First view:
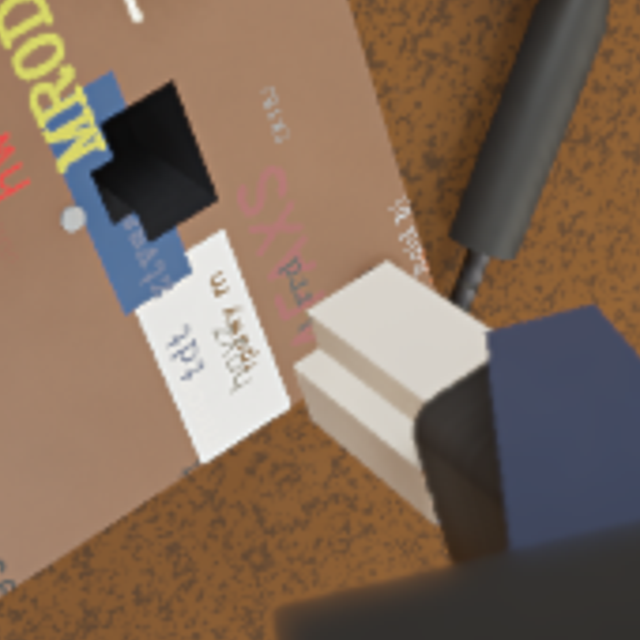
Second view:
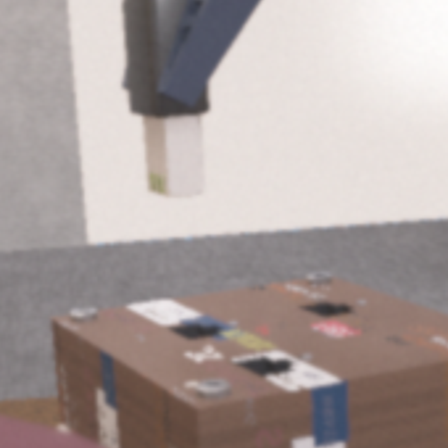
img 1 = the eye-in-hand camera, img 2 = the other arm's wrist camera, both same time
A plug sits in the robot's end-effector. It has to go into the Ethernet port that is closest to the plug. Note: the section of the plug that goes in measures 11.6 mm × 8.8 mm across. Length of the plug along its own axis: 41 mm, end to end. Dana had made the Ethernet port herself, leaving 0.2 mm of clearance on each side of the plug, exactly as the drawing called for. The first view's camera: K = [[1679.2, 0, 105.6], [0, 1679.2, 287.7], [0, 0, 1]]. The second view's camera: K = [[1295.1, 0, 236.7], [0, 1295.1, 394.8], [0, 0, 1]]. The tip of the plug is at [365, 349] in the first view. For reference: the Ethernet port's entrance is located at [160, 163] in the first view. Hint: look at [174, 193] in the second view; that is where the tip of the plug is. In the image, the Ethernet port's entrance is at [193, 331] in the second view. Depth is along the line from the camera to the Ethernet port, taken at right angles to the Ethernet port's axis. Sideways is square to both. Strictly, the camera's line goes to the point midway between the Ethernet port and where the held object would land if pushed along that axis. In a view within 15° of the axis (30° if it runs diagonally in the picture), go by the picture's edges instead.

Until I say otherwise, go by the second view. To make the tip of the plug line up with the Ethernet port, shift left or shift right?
right

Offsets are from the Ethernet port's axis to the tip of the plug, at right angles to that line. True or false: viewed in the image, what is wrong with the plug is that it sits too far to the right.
False

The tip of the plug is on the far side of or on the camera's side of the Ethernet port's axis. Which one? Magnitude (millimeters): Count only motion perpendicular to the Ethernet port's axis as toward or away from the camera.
far side, 4.5 mm

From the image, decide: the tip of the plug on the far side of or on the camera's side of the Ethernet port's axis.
far side
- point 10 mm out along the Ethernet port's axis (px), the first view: [223, 208]
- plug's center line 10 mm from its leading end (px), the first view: [454, 416]
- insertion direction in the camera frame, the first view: [-0.44, -0.40, 0.81]
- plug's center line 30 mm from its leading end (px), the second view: [164, 31]
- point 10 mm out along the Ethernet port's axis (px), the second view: [190, 281]
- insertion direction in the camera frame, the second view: [0.05, 0.95, 0.29]
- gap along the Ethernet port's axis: 26.4 mm
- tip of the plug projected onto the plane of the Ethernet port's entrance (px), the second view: [182, 326]
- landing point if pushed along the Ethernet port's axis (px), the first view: [182, 211]
